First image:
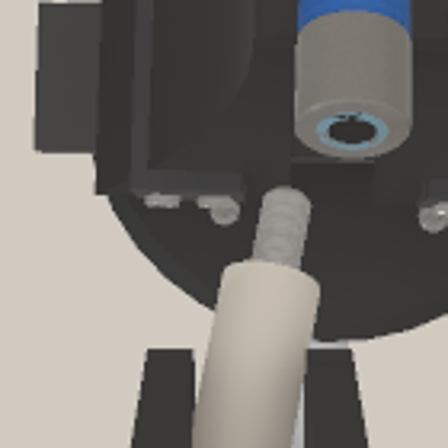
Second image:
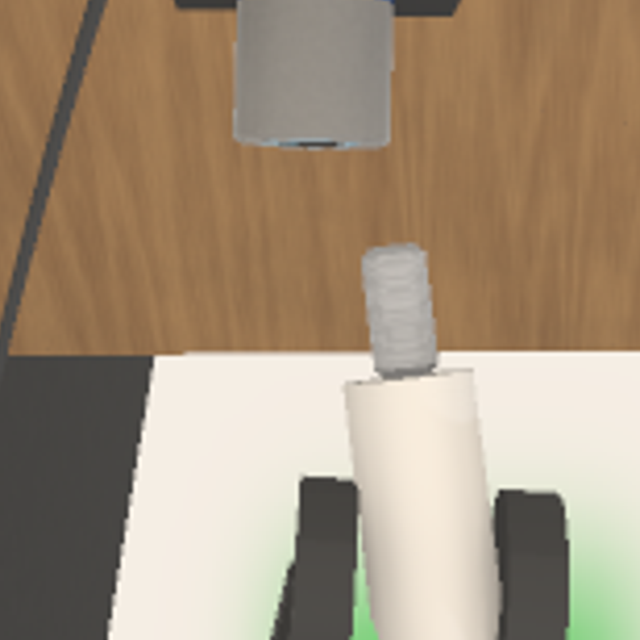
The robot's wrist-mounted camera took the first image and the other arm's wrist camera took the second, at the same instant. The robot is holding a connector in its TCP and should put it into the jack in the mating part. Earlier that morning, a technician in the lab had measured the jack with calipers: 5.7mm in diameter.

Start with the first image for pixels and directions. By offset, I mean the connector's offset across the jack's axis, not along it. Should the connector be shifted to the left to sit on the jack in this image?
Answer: No
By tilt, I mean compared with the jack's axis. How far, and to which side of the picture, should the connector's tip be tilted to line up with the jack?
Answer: 8° to the left
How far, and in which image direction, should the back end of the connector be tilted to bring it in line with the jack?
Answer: 8° to the right
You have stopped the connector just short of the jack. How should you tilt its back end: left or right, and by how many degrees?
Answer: Right, 8°
